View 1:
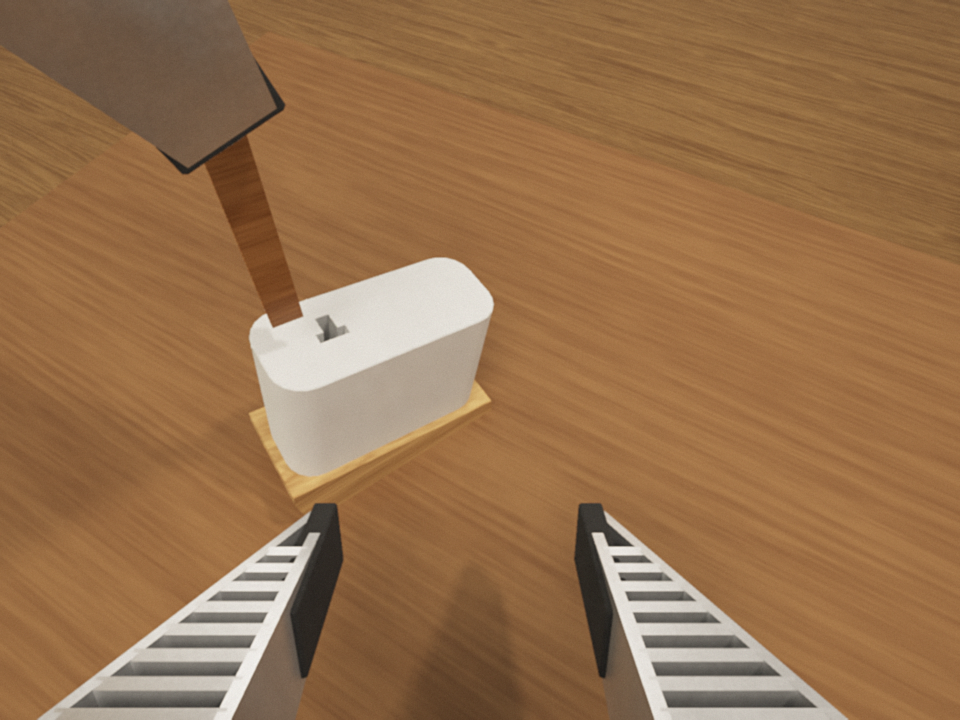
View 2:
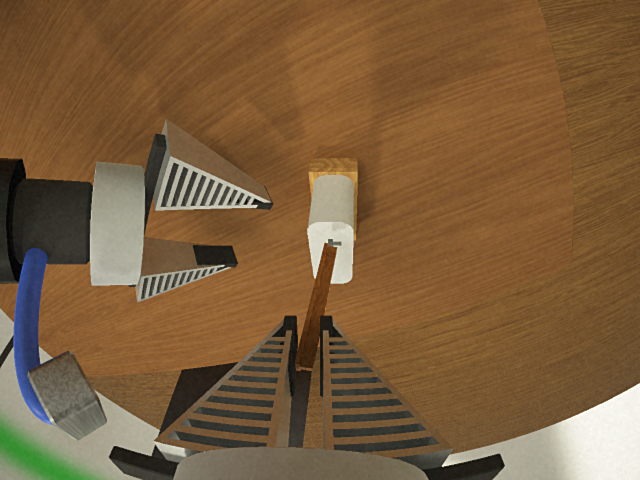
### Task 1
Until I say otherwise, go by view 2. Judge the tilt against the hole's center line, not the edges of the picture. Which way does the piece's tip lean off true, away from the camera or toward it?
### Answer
Away

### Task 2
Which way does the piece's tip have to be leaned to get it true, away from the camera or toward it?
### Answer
Toward

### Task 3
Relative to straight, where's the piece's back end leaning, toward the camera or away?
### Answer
It's leaning toward the camera.

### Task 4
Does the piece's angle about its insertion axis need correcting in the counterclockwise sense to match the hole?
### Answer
Yes.

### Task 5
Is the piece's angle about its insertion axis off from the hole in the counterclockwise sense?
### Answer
No.

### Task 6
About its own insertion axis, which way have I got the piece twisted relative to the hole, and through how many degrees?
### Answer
Clockwise, through 4 degrees.

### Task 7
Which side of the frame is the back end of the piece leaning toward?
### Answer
Left

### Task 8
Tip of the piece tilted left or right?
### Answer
Right

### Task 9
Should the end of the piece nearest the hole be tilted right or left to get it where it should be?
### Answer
left

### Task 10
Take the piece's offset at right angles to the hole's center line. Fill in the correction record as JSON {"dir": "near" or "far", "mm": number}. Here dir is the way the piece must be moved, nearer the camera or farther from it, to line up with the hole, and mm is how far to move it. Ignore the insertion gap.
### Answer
{"dir": "far", "mm": 12.4}

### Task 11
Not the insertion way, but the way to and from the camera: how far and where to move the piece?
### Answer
12.4 mm farther from the camera

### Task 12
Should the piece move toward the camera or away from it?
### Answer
away

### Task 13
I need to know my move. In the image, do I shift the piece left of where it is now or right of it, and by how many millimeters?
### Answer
Right of it, 2.4 mm
